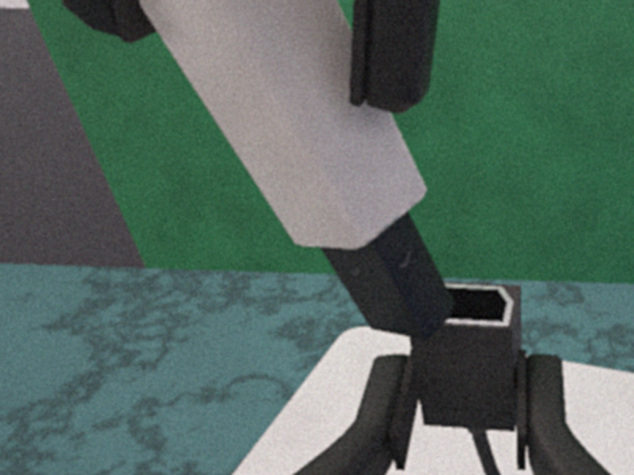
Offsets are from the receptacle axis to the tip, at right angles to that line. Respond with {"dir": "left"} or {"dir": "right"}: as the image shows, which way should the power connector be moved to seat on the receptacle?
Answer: {"dir": "right"}

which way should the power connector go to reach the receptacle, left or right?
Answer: right

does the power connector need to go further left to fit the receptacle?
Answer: no

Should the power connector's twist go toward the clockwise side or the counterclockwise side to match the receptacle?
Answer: counterclockwise

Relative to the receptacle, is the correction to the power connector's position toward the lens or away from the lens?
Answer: Away from the lens

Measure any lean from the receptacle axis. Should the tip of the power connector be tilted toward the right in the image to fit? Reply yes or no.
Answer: no

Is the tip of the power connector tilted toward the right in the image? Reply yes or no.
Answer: yes

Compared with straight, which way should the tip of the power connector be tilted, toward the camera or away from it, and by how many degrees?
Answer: Away from the camera, 5°

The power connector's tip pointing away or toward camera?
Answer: toward
